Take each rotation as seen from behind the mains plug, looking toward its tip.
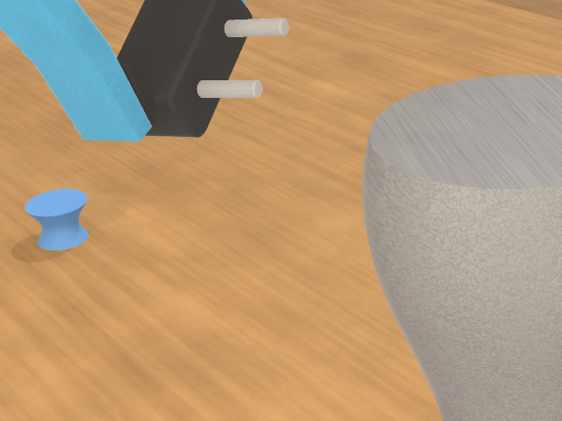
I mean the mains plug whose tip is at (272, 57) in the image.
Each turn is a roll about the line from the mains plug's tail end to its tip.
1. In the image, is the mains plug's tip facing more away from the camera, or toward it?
toward
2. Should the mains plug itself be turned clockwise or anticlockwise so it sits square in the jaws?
anticlockwise
